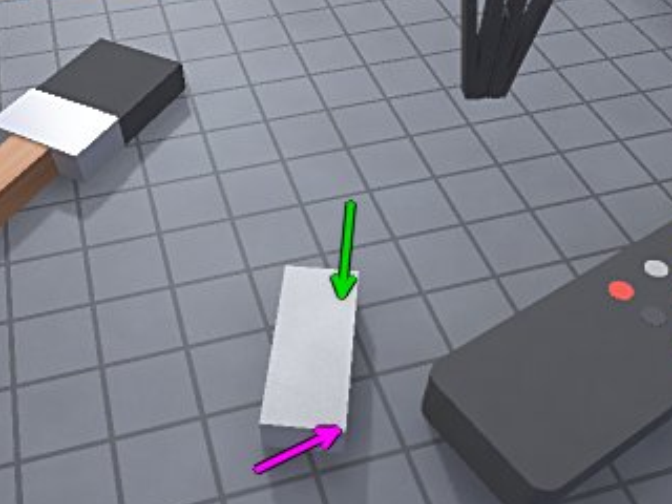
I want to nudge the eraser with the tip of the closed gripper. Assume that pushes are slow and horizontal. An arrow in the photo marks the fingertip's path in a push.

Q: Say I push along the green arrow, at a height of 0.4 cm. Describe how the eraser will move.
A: It slides along with almost no turn.
